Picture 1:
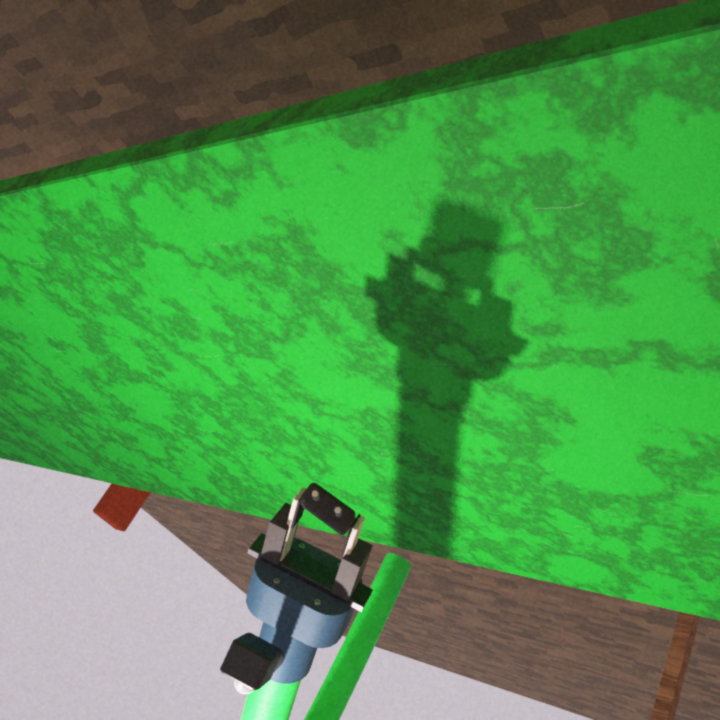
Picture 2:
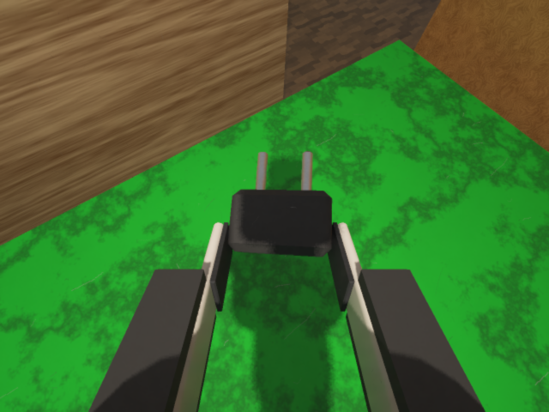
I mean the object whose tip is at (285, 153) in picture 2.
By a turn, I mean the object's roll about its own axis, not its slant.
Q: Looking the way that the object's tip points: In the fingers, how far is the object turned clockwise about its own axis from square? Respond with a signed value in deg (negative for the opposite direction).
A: -9

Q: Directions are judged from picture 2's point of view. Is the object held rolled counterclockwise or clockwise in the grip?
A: counterclockwise

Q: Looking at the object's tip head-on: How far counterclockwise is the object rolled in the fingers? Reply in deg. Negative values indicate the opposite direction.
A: -9

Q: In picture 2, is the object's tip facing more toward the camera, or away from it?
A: away

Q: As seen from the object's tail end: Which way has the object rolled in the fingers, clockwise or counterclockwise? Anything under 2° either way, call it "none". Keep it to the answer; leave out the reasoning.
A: counterclockwise
